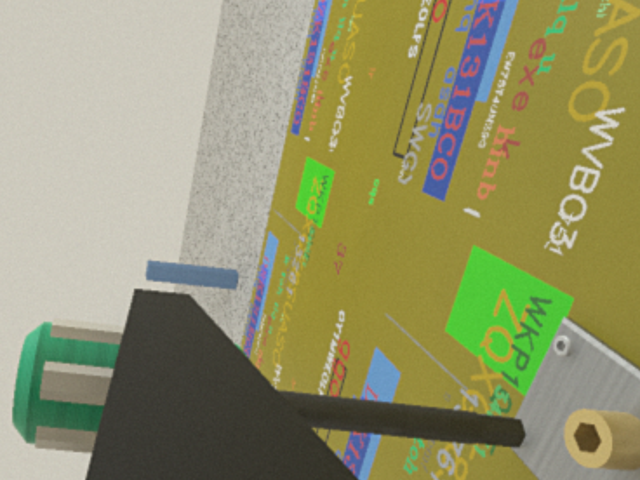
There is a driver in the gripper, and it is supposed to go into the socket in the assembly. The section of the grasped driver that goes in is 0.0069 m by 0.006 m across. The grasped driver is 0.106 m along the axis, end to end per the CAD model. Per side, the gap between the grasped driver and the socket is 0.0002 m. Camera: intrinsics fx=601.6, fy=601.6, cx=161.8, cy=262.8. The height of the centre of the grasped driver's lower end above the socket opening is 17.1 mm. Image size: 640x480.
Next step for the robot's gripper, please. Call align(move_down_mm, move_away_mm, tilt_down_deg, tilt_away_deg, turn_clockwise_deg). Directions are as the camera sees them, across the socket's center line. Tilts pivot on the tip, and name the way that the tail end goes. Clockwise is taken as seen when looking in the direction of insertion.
align(0.1, -0.1, 2, -2, 0)
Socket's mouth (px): [587, 438]
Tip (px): [516, 432]
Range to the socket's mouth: 16.6 cm
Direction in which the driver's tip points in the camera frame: [0.99, 0.13, 0.10]
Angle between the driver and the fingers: 93°
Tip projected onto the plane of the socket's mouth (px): [586, 437]
